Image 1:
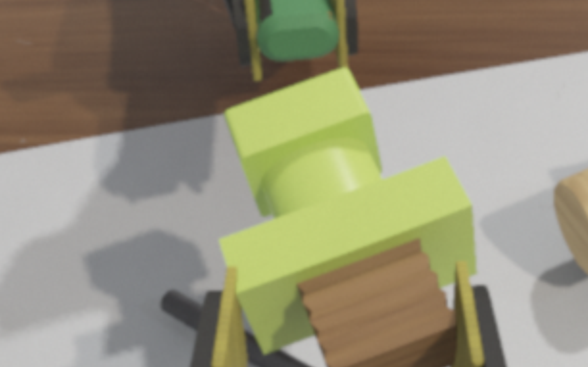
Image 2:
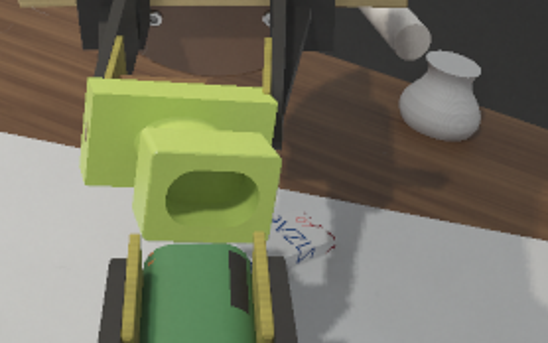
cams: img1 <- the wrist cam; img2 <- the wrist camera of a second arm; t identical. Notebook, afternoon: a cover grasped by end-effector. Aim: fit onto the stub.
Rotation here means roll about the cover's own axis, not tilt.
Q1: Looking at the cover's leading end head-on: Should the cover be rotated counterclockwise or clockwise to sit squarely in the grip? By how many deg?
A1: 8° counterclockwise
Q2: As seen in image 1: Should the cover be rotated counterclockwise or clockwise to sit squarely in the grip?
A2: clockwise
